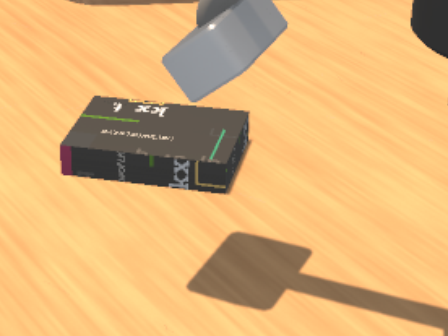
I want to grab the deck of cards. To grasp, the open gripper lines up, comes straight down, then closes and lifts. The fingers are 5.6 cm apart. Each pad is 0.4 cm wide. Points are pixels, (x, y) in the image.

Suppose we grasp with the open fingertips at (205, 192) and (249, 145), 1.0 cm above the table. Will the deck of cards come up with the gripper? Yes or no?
No
